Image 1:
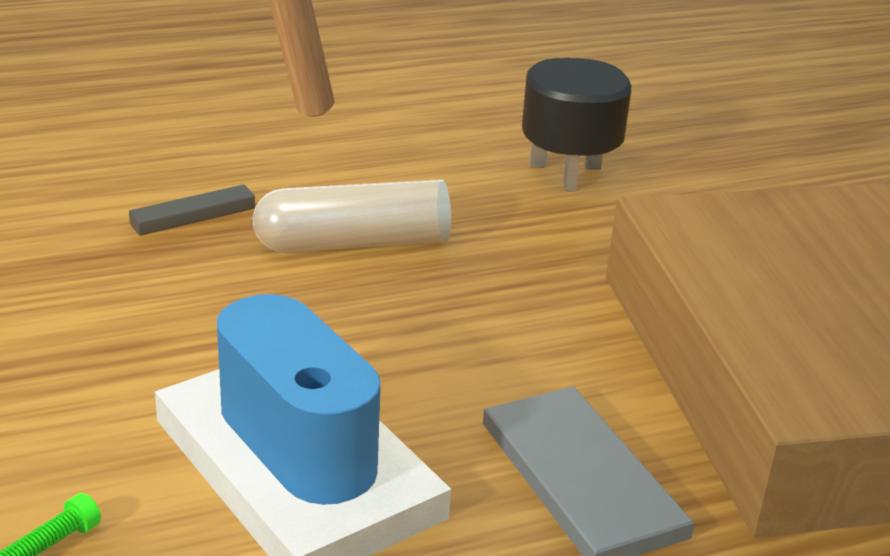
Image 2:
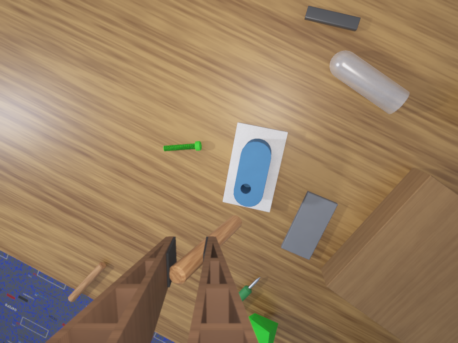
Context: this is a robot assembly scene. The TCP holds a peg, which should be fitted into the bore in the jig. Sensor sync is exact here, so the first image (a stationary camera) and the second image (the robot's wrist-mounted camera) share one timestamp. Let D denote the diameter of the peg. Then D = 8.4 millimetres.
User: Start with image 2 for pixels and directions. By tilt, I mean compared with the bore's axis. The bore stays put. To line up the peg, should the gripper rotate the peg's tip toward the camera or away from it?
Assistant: Rotate the tip 6° away from the camera.

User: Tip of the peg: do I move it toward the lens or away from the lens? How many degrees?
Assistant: Away from the lens, 6°

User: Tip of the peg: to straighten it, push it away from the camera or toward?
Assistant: Away

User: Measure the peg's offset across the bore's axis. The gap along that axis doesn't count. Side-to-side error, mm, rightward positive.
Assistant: 1 mm

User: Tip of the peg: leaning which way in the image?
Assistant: Right

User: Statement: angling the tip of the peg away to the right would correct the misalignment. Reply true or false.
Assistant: false

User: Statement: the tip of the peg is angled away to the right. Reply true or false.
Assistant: true
